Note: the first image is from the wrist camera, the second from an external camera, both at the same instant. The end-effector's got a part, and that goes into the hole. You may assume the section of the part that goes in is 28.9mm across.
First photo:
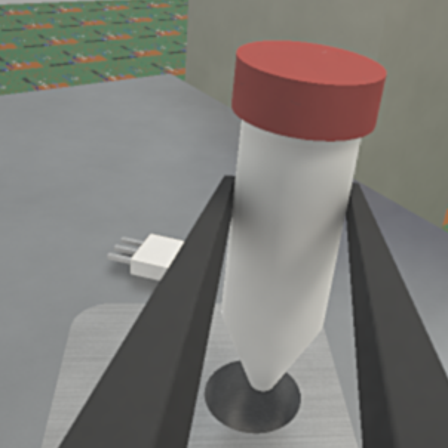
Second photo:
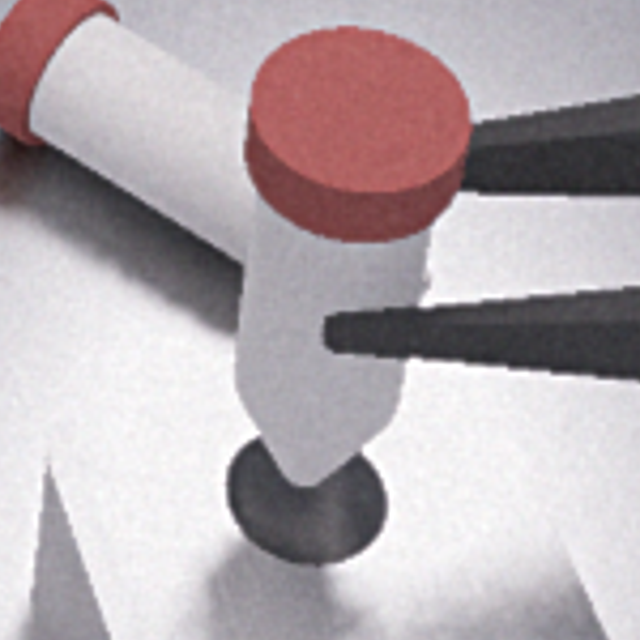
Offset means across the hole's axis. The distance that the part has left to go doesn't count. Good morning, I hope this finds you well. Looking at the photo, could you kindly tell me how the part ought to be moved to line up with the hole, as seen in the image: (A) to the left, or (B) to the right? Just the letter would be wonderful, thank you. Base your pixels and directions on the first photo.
A

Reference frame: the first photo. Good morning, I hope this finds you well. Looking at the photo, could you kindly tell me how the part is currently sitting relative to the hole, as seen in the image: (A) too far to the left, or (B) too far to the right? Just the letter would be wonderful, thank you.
B
